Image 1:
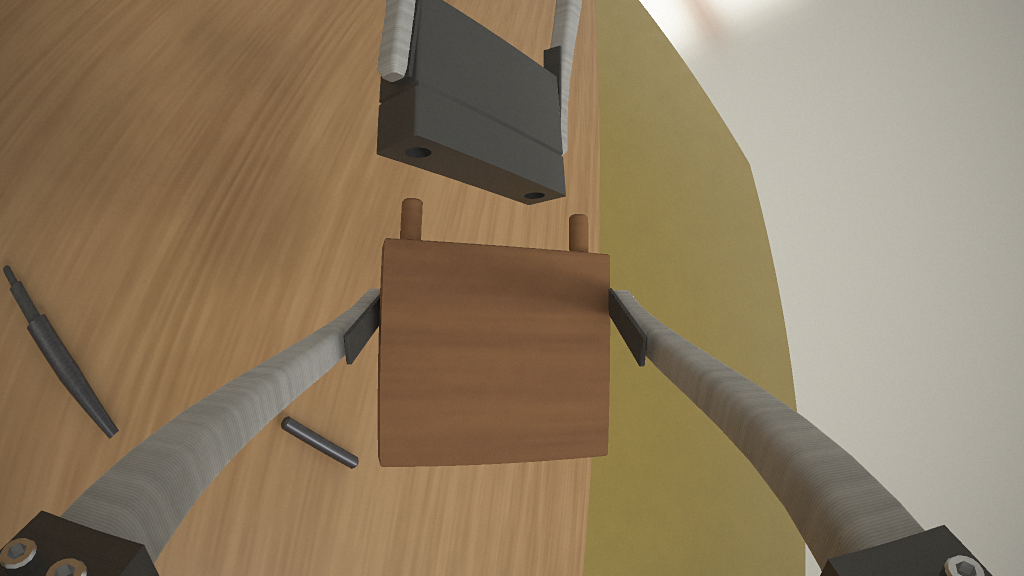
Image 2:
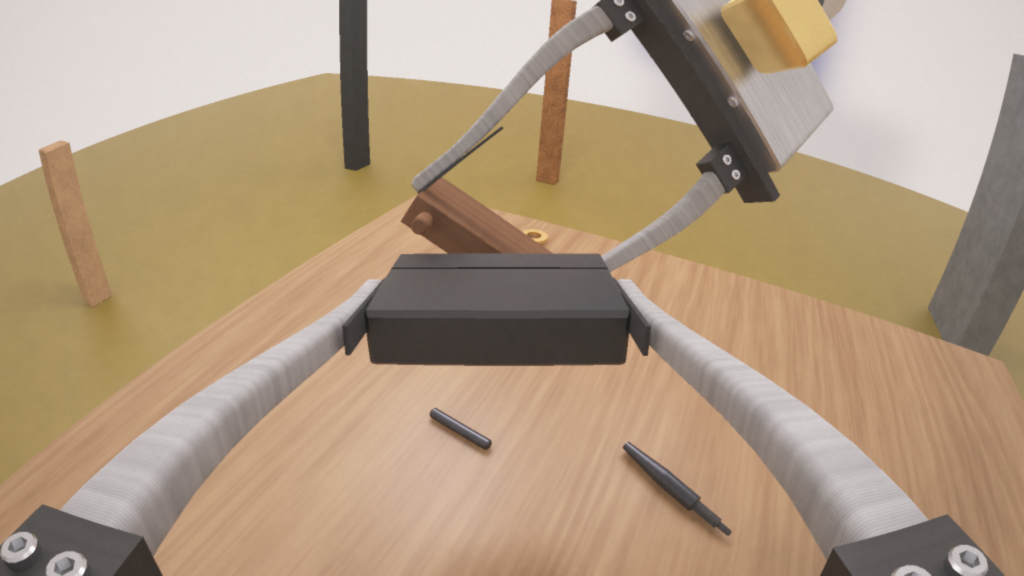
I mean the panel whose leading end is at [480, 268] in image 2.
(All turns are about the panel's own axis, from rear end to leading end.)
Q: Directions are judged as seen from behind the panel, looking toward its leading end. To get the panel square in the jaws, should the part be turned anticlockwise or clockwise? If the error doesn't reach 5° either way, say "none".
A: Anticlockwise
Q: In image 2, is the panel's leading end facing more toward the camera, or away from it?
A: Toward
